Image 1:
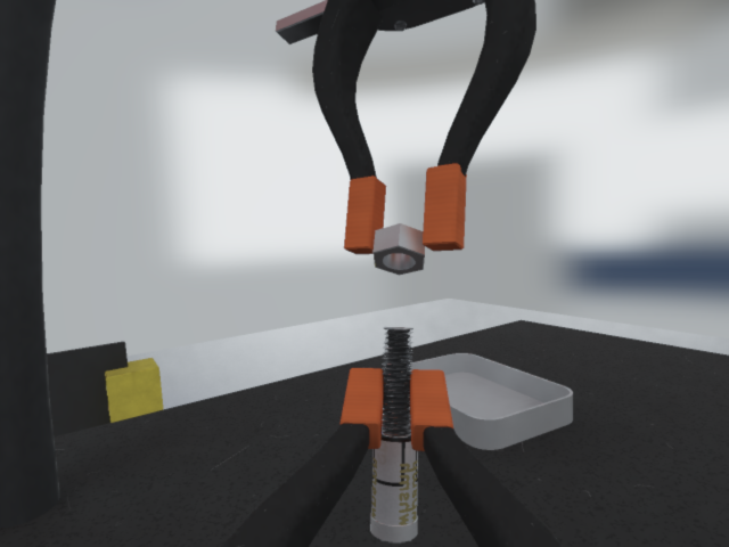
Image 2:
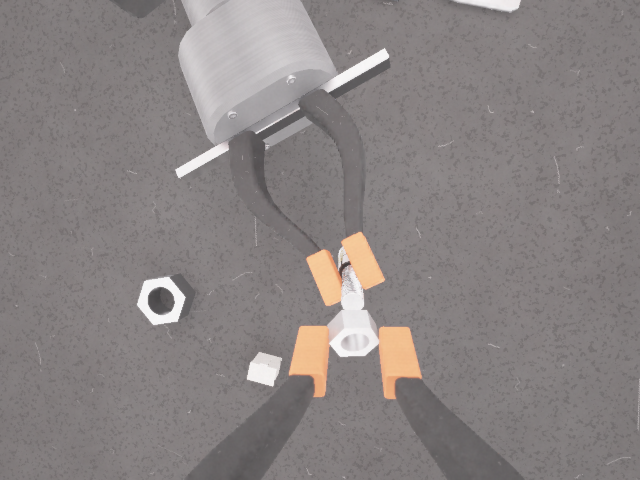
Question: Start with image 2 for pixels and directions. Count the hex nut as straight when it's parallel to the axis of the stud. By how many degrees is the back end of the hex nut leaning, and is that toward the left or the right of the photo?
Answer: 6°, toward the right.
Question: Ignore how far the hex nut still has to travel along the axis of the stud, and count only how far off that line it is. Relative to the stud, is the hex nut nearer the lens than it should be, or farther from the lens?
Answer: Nearer
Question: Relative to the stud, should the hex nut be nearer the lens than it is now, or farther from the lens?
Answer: Farther
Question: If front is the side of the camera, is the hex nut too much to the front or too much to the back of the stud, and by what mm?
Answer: Too much to the front, 2.2 mm.
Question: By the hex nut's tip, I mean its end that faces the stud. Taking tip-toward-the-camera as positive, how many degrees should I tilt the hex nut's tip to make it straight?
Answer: -21 degrees
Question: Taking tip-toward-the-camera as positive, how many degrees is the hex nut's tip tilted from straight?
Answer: 21 degrees
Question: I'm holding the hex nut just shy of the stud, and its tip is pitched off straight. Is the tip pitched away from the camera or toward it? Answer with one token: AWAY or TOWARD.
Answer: TOWARD
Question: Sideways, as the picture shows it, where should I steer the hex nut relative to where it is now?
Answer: Further right
